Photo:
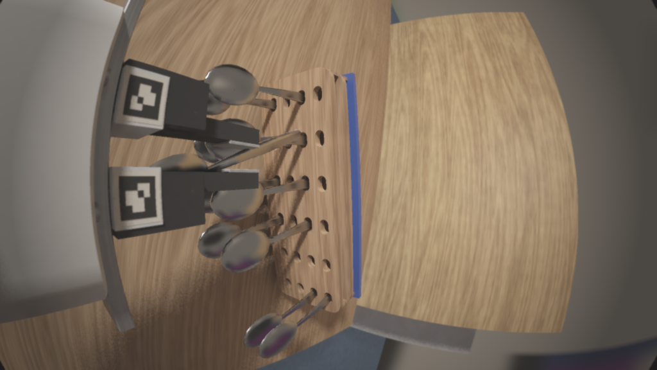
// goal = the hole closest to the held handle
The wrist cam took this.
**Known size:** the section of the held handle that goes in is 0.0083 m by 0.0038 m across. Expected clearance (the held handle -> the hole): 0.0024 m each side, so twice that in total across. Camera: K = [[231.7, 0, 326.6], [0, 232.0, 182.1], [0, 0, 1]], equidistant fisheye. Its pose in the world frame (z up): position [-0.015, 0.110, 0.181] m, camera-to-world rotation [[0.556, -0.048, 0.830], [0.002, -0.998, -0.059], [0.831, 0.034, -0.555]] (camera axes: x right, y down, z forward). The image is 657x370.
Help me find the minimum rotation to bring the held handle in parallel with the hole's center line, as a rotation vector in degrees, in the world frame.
[1, -10, -13]
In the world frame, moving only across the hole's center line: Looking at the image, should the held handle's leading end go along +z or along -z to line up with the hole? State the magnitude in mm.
0 mm
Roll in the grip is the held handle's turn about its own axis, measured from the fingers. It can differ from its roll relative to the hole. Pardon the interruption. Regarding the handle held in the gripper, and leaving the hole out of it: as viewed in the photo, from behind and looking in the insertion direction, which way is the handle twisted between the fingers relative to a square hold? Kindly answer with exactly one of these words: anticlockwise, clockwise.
clockwise
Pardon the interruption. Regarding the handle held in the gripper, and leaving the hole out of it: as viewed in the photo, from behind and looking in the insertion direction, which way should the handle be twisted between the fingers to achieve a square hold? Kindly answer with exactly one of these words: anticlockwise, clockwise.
anticlockwise
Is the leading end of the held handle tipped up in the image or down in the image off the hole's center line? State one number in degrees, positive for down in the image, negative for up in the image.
-12
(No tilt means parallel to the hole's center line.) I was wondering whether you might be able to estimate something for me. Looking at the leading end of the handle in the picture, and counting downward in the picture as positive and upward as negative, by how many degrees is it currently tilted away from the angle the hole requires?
-12°
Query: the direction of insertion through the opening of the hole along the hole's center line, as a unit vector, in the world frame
[1.00, 0.09, 0.00]
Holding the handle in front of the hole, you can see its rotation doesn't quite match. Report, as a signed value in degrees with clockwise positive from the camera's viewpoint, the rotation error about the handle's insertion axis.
+32 degrees
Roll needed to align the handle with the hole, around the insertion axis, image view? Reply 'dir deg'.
ccw 32
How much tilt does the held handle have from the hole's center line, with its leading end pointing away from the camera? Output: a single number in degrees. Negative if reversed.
11
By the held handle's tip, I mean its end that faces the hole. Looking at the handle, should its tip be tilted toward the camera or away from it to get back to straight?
toward
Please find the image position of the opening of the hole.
(319, 138)
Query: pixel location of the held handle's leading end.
(298, 134)
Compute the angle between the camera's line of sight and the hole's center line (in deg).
36°
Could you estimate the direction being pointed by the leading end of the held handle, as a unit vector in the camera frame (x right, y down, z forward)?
[0.38, -0.36, 0.85]
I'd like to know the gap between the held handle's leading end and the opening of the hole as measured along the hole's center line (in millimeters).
25 mm
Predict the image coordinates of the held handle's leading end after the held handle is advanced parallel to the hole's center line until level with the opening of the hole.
(319, 134)
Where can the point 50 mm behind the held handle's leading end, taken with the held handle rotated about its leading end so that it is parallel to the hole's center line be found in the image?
(239, 132)
